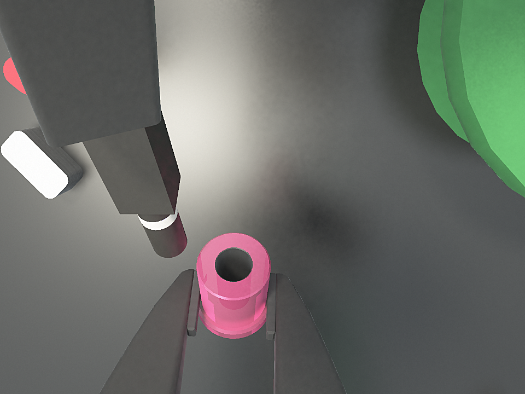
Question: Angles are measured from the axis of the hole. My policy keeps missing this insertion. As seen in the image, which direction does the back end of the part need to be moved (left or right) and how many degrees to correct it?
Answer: Right, 4 degrees
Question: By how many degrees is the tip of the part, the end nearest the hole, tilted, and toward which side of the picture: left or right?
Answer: 4° to the right
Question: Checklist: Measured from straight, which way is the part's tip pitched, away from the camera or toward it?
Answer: The tip is pitched 2° toward the camera.
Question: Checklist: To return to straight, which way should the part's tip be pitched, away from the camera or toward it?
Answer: The tip should be pitched 2° away from the camera.
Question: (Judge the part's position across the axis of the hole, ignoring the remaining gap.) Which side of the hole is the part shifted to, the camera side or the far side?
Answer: The far side, 2.5 mm.
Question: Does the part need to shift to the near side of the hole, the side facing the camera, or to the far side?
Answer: near
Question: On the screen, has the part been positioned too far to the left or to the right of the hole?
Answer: It has been positioned too far to the left.
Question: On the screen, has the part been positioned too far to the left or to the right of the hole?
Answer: It has been positioned too far to the left.
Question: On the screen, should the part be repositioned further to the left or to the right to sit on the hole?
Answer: It should be repositioned further to the right.
